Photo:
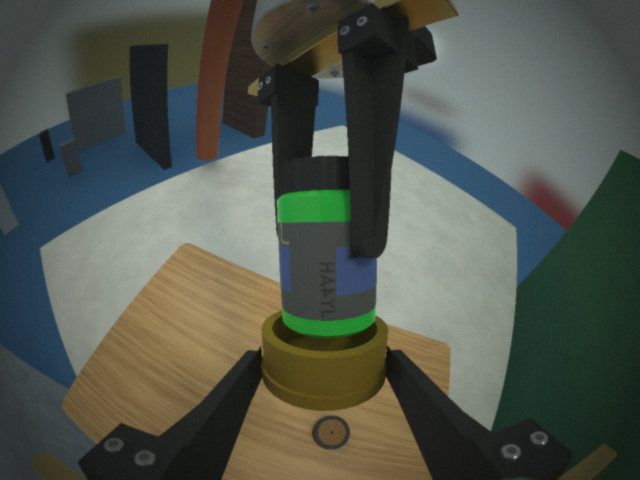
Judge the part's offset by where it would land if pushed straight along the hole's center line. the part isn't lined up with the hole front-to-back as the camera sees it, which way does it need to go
forward, toward the camera
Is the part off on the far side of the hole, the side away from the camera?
Yes
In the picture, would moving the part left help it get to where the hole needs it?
Yes
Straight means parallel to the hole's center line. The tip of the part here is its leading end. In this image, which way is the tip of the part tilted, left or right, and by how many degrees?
Right, 2.1 degrees
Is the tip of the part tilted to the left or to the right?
The tip is tilted to the right.
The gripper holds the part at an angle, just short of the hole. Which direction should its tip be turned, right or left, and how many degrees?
Left, 2.1 degrees
